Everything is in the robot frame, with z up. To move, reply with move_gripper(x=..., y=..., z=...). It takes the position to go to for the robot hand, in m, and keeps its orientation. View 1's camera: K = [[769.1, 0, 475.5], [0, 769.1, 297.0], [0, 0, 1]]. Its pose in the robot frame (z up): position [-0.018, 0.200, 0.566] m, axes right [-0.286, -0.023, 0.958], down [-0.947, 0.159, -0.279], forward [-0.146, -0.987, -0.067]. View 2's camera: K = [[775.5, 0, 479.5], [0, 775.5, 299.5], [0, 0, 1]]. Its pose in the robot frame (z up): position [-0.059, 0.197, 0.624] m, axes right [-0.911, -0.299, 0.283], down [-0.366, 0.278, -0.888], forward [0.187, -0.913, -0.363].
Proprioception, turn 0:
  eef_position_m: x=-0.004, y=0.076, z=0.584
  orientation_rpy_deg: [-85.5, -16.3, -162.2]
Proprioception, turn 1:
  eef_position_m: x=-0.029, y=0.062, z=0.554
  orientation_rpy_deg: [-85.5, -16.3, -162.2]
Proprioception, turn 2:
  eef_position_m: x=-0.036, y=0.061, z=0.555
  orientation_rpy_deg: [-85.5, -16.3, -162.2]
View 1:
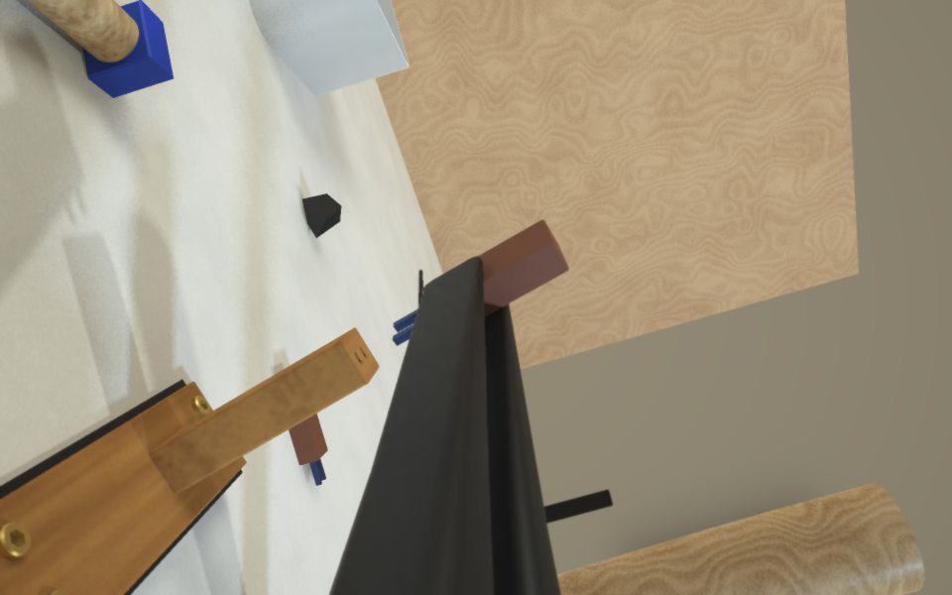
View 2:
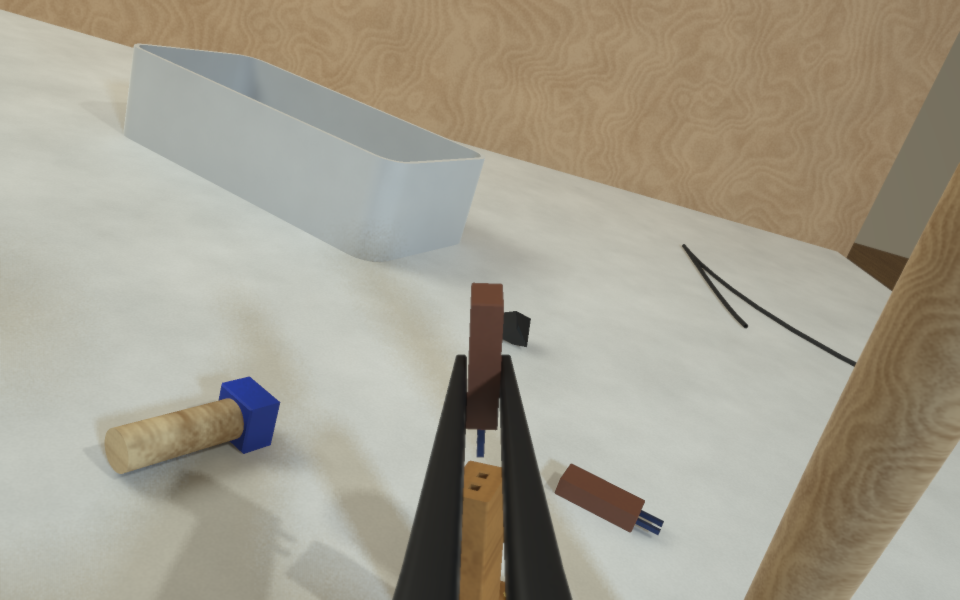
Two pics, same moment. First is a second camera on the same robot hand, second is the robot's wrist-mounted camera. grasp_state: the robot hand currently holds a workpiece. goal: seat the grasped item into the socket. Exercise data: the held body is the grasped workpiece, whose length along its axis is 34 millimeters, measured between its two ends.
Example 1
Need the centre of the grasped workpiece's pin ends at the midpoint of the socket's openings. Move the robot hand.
move_gripper(x=-0.038, y=0.061, z=0.548)

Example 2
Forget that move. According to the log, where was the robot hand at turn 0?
x=-0.004, y=0.076, z=0.584

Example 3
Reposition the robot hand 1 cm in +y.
move_gripper(x=-0.036, y=0.071, z=0.555)
